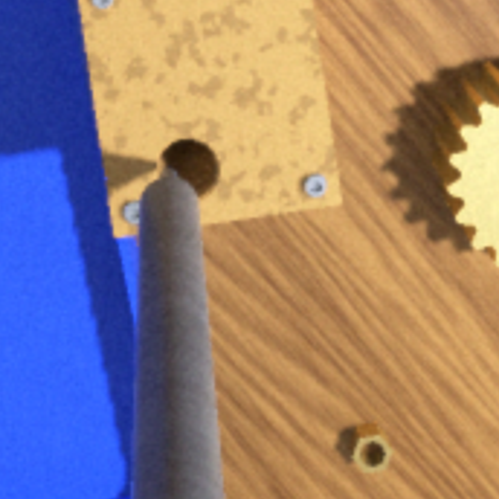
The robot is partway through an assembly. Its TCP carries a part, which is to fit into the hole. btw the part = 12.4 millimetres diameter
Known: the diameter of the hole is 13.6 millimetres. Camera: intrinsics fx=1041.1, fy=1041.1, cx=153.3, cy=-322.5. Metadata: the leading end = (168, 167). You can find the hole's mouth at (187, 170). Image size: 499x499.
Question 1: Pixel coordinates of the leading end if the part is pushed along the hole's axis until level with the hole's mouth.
(167, 164)
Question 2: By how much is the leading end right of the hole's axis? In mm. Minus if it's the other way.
-4.2
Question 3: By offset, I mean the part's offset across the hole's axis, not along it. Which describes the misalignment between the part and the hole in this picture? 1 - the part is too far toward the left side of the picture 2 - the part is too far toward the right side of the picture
1
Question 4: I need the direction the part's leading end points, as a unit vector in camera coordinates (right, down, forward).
[0.00, 0.00, 1.00]
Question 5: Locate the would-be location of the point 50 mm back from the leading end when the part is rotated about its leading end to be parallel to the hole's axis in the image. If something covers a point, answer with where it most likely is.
(171, 302)
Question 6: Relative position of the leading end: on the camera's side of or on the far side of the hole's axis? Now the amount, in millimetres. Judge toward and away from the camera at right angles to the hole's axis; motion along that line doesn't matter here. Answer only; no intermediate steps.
Camera's side, 1.6 mm
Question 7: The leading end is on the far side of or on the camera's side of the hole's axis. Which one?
Camera's side
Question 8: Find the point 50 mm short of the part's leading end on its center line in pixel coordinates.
(171, 302)
